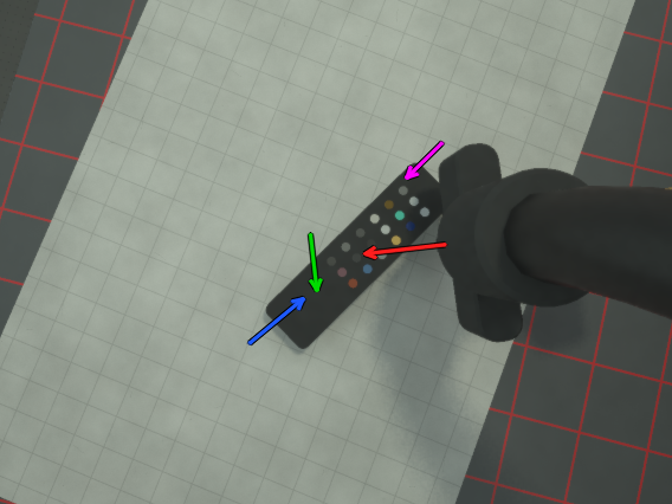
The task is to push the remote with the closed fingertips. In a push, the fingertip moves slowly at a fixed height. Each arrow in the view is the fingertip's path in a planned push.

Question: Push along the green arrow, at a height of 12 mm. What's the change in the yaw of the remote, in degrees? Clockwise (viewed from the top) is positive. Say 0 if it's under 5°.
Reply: -17

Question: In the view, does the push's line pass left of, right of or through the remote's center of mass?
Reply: Left of it

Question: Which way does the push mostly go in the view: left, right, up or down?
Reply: down

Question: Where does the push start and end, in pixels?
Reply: From (310, 234) to (316, 289)
